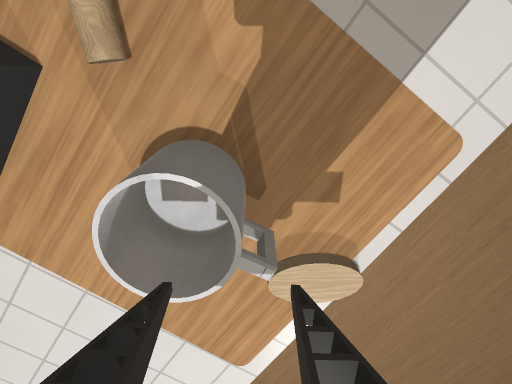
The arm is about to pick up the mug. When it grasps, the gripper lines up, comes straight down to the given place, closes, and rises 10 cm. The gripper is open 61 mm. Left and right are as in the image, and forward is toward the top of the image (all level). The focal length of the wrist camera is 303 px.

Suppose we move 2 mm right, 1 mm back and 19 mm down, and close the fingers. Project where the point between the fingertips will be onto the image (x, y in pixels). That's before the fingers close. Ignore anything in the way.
(237, 267)

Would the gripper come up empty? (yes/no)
yes

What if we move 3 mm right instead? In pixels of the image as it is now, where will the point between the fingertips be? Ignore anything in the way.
(237, 287)

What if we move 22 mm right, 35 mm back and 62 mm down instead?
(268, 270)

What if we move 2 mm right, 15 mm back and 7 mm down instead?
(237, 301)

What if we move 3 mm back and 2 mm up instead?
(230, 295)

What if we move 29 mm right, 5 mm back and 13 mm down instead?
(285, 279)

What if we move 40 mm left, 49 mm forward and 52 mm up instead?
(77, 271)

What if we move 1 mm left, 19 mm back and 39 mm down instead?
(234, 271)

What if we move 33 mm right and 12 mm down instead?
(293, 273)
